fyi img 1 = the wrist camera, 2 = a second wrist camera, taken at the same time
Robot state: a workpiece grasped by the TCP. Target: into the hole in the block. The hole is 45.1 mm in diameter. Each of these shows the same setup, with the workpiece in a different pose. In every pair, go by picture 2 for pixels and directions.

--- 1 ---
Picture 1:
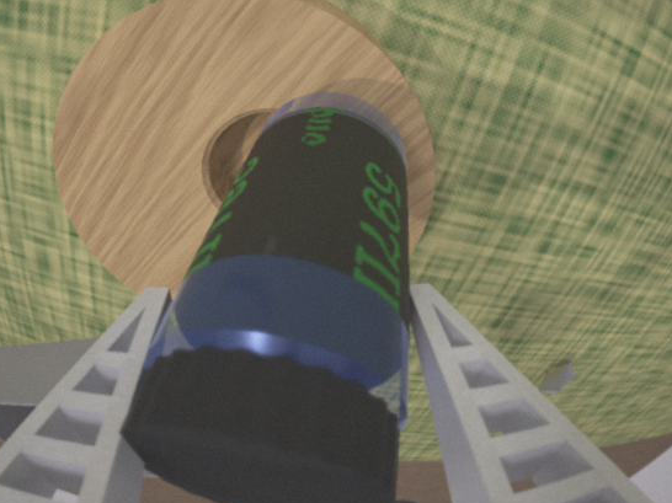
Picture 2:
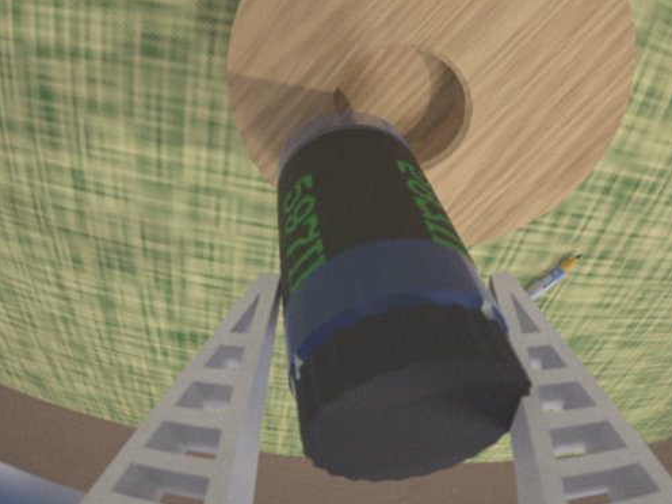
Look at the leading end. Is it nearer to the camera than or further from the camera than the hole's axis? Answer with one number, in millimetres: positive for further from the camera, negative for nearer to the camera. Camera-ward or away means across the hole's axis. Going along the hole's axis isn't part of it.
13.0
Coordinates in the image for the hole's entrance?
[399, 114]

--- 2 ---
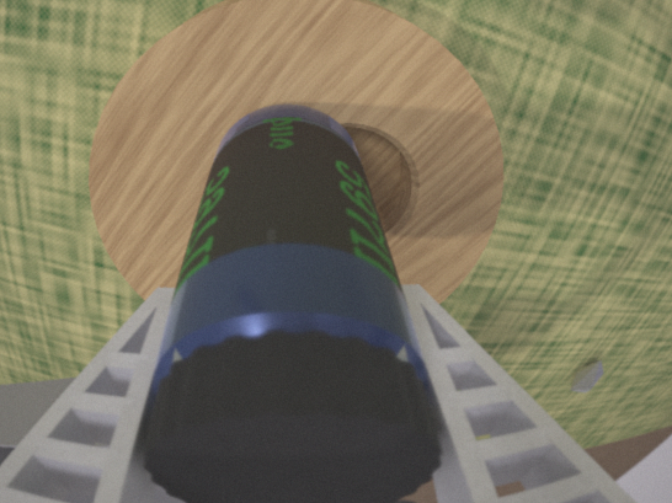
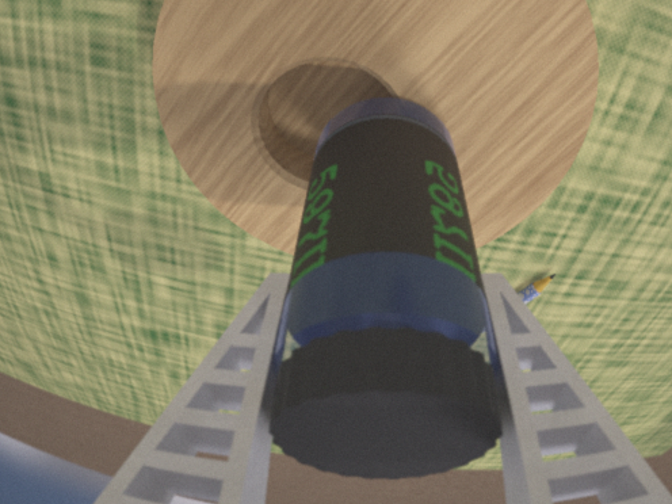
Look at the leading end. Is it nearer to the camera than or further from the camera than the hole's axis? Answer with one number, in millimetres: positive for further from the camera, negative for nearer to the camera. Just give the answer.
7.2
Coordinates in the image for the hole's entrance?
[328, 131]
